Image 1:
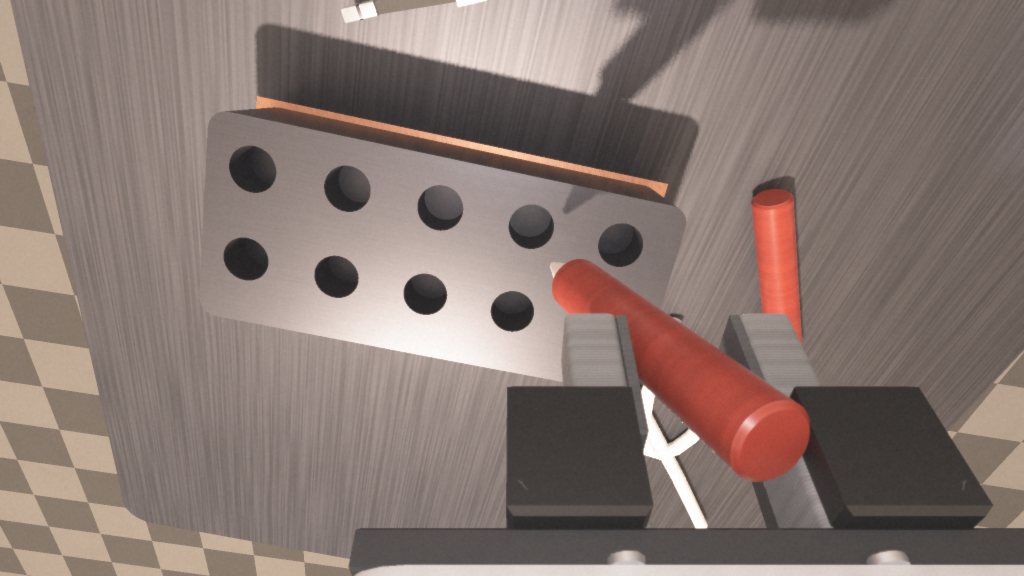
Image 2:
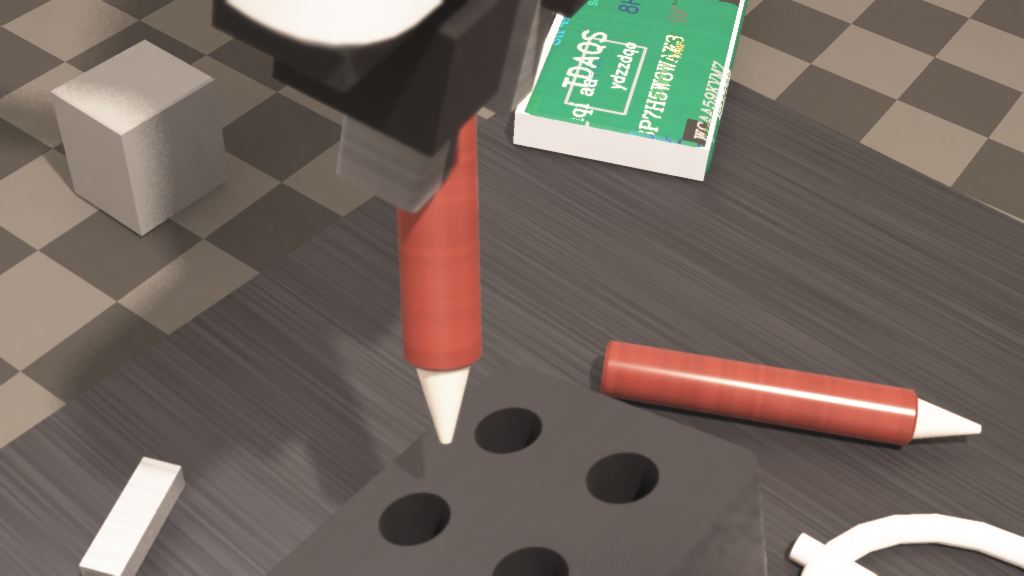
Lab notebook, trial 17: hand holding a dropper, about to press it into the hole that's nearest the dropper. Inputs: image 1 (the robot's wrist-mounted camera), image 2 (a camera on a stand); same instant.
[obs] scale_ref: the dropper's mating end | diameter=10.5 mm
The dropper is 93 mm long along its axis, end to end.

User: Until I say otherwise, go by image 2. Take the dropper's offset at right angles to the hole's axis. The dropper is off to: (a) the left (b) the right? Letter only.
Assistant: b
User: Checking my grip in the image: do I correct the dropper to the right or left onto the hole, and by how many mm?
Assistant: Left, 10 mm
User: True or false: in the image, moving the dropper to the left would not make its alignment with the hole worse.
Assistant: True
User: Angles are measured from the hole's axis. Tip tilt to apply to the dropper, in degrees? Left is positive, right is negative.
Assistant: -12°
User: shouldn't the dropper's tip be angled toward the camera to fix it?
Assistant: no
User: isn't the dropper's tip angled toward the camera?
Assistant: yes
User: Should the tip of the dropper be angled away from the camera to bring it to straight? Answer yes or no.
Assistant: yes
